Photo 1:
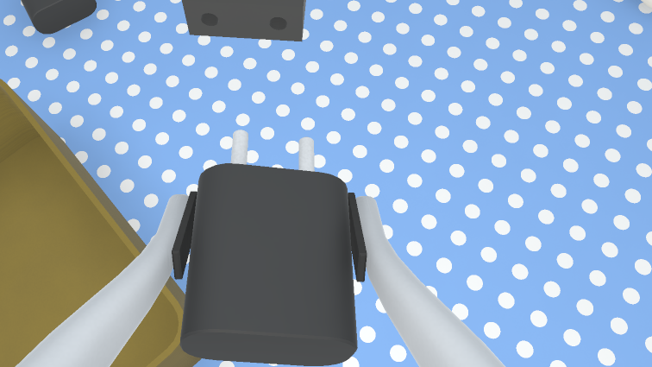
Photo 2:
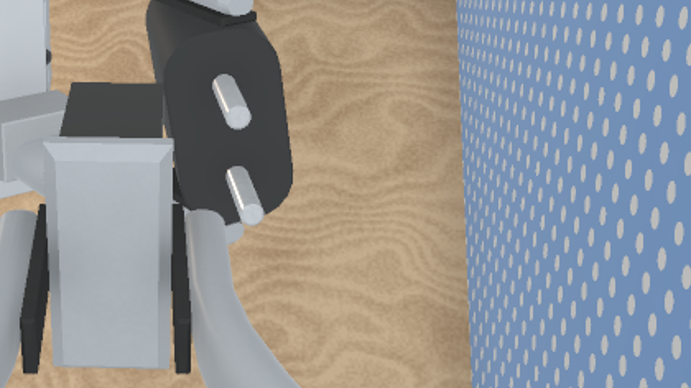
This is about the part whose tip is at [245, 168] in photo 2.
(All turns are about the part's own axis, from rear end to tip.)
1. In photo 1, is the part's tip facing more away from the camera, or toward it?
away

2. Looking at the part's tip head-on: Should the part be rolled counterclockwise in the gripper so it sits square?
no

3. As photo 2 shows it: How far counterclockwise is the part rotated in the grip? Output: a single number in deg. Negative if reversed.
9

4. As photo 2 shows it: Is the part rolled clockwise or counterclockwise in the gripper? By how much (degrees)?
counterclockwise, 9 degrees

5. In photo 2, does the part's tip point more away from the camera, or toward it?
toward
